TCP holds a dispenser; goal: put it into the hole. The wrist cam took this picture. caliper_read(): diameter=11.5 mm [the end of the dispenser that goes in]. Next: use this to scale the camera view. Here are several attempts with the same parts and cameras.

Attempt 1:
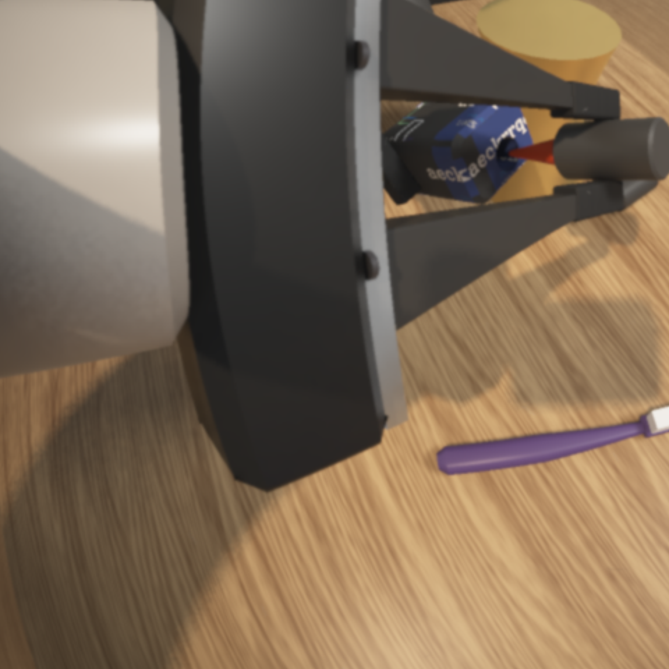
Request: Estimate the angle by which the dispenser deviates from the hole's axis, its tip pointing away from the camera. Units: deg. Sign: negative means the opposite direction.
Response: +0.3
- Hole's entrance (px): (508, 153)
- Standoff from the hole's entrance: 0.2 mm

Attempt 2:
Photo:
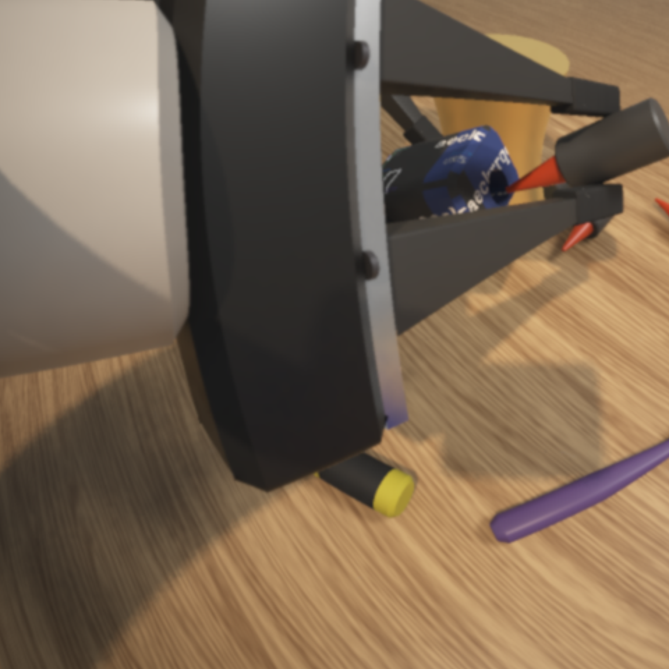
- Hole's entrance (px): (499, 186)
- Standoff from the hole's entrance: 0.8 mm

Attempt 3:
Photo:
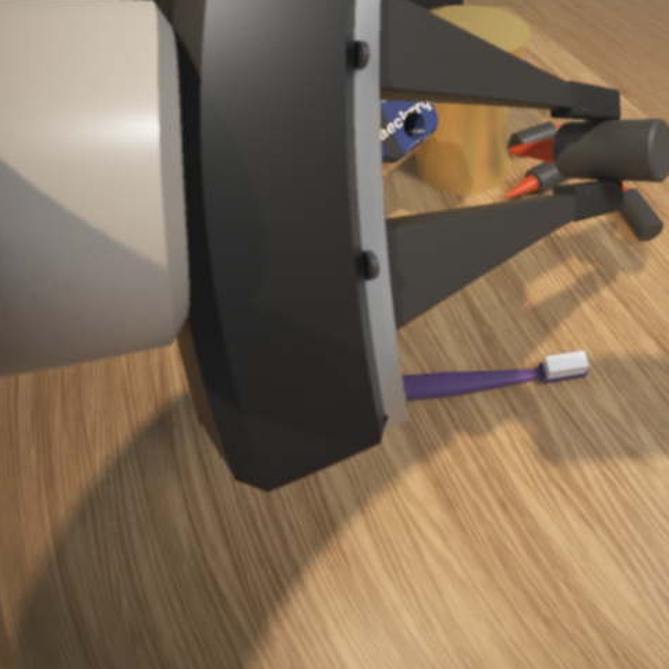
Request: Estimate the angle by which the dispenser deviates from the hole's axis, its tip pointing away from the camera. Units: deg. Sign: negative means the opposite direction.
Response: +1.8
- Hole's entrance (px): (414, 125)
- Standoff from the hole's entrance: 63.9 mm

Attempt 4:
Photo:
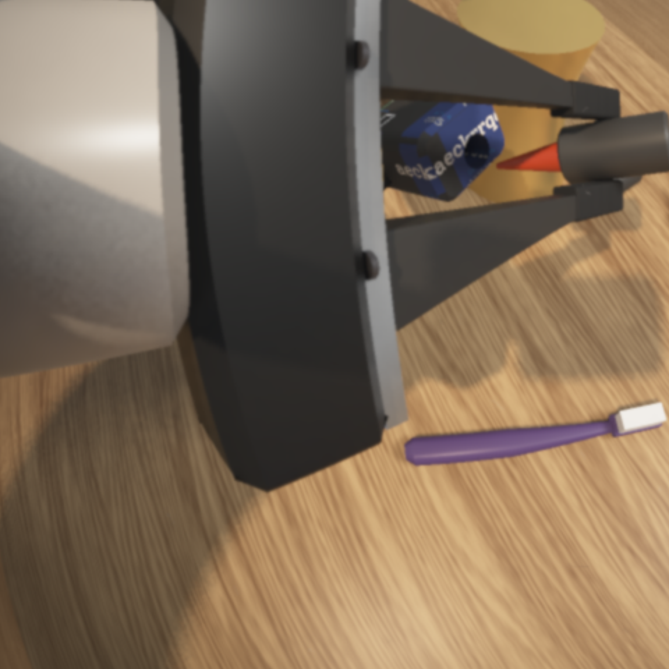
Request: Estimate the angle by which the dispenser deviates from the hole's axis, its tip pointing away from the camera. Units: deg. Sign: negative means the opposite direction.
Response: -15.6
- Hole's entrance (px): (477, 151)
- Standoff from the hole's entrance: 11.5 mm
